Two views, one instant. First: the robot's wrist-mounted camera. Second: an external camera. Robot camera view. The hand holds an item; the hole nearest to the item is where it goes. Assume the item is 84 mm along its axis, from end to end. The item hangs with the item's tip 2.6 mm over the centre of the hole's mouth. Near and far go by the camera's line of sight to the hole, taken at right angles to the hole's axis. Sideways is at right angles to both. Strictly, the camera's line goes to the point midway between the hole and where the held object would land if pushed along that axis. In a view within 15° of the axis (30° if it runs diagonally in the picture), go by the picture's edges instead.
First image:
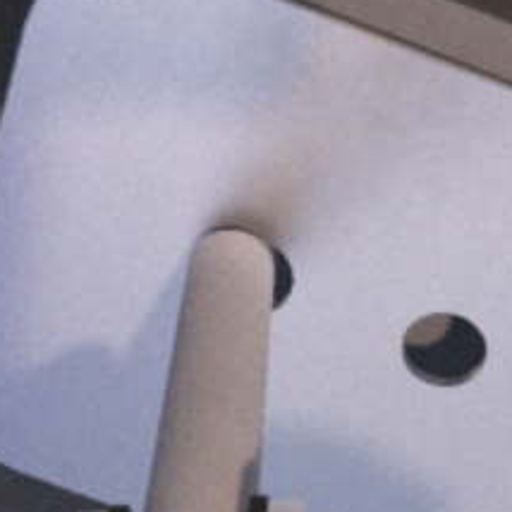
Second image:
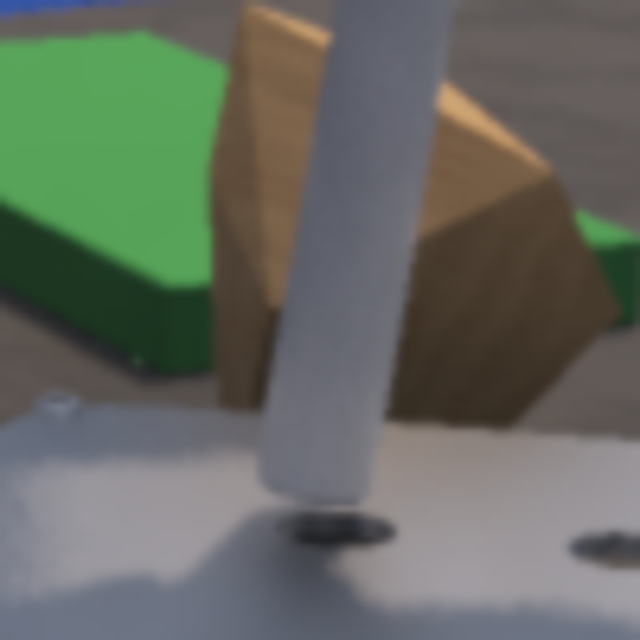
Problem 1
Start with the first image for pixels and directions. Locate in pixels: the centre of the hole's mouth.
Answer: [250, 276]
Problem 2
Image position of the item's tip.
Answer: [231, 266]
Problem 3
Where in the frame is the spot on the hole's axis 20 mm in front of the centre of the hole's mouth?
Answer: [219, 360]
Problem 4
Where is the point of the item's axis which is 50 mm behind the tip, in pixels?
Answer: [203, 493]
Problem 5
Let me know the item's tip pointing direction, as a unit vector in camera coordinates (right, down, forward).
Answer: [0.00, -0.48, 0.88]
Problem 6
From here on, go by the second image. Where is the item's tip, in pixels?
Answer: [310, 493]
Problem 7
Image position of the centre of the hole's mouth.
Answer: [337, 529]
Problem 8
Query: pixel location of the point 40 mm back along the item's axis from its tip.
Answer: [385, 60]
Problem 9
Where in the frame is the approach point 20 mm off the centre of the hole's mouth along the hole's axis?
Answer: [347, 314]
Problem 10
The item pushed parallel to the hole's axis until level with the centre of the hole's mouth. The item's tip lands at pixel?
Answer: [309, 520]
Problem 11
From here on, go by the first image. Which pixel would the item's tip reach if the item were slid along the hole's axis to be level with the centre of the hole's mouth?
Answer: [235, 257]
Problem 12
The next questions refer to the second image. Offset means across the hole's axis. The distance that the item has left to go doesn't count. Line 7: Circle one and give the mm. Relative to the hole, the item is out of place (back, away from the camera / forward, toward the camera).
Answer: Back, away from the camera, 2.1 mm
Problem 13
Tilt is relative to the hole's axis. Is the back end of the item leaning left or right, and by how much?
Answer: Right, 7°
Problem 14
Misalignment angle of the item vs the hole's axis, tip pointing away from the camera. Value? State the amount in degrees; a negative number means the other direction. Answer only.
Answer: -5
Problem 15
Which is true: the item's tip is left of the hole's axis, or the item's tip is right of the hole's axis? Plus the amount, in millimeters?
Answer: Left, 2.5 mm
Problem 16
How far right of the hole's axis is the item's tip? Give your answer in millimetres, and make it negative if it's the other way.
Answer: -2.5
